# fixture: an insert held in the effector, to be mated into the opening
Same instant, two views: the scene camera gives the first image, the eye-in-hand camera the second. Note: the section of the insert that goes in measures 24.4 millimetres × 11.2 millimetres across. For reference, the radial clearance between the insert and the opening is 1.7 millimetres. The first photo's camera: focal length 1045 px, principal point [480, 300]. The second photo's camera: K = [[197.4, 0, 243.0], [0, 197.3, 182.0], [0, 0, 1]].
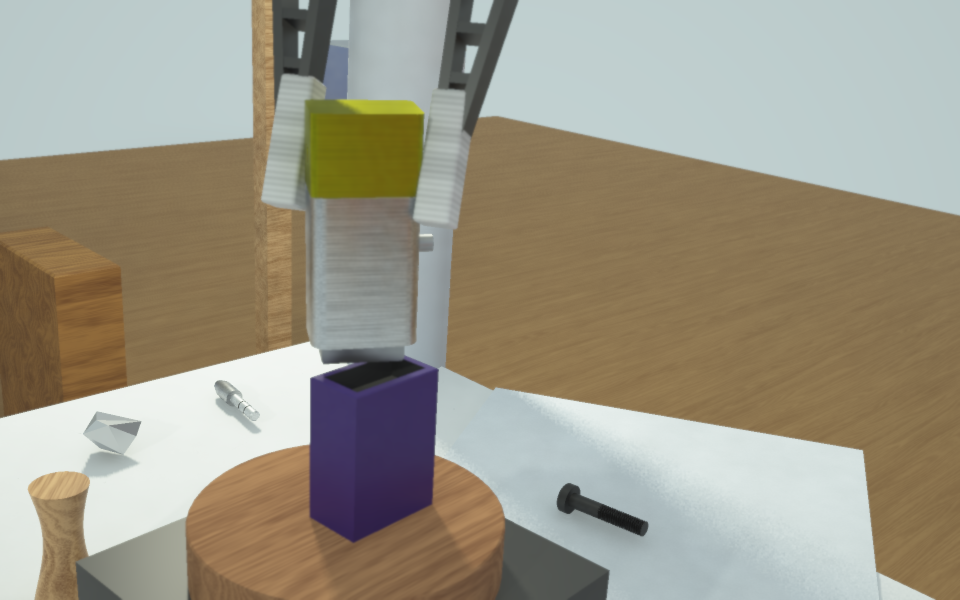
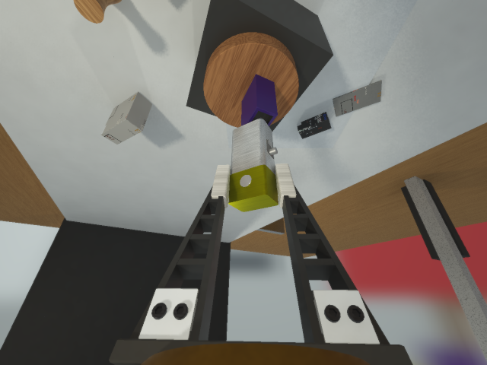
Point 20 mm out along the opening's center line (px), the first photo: [377, 309]
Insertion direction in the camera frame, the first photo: [-0.06, 0.95, 0.32]
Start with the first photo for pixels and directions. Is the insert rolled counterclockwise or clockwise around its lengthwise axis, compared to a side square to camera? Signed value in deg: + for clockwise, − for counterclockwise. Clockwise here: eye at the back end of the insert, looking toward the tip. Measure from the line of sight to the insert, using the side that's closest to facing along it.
-7.7
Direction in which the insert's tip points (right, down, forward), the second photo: [0.01, -0.88, 0.47]
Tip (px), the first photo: [360, 355]
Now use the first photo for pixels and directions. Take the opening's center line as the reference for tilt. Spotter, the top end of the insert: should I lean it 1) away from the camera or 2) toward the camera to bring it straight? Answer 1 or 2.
1
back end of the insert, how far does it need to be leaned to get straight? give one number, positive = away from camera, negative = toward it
+1.7°
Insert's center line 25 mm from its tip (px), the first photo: [361, 276]
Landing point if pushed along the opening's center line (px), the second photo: [252, 123]
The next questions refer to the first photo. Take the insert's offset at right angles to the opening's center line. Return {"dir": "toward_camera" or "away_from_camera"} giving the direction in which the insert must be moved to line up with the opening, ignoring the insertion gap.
{"dir": "toward_camera"}
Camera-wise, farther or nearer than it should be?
Farther
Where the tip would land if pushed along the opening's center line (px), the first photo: [360, 367]
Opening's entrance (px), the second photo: [258, 124]
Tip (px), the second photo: [252, 126]
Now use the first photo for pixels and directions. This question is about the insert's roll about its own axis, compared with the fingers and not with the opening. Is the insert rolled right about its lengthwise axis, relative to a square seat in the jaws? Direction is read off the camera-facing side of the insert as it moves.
Yes
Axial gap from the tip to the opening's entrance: 3.8 mm
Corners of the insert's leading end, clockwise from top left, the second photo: [237, 127], [261, 117], [266, 125], [244, 134]
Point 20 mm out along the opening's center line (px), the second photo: [259, 141]
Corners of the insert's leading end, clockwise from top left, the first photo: [319, 350], [396, 346], [401, 360], [323, 364]
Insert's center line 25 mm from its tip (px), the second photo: [252, 148]
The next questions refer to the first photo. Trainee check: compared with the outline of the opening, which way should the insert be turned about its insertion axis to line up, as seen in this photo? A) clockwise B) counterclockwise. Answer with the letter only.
B
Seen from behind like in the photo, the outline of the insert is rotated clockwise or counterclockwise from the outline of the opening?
clockwise
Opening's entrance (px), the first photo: [375, 372]
